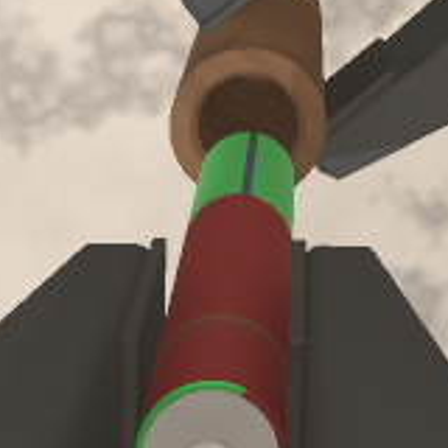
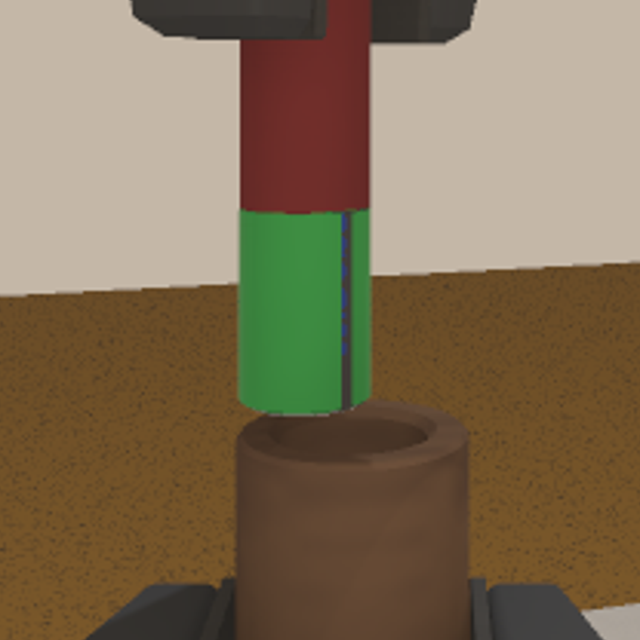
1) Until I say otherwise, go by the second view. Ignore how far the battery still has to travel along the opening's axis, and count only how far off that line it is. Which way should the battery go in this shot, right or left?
It should go right.

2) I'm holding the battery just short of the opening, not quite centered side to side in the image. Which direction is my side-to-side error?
Leftward.

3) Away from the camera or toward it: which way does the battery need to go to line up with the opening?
toward
